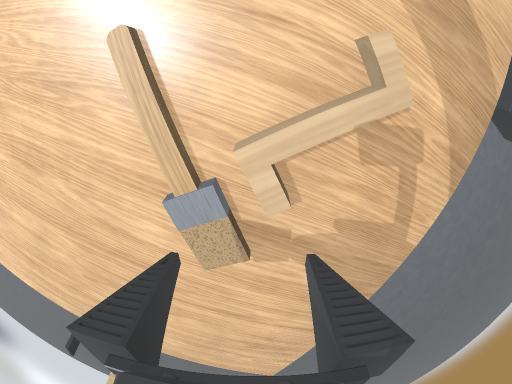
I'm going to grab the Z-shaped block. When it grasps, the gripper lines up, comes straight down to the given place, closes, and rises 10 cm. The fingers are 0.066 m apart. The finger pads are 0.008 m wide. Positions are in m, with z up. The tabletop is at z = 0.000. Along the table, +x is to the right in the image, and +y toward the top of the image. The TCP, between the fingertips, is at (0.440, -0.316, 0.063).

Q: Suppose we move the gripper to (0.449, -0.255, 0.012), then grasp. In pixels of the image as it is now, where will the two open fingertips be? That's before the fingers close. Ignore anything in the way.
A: (205, 122) and (315, 121)

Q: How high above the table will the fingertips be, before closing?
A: 0.012 m

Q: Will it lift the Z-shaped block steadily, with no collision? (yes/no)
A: no

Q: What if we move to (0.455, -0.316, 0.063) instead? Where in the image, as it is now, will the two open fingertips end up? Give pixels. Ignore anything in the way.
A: (207, 259) and (334, 258)

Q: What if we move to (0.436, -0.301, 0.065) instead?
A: (165, 237) and (301, 239)

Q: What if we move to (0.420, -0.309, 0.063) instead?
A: (144, 246) and (268, 251)

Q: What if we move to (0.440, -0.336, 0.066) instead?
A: (185, 286) and (301, 288)

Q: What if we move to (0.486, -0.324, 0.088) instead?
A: (268, 310) and (396, 297)

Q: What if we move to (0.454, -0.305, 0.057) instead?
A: (205, 237) and (334, 236)

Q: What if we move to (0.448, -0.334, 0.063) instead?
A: (199, 282) and (315, 282)
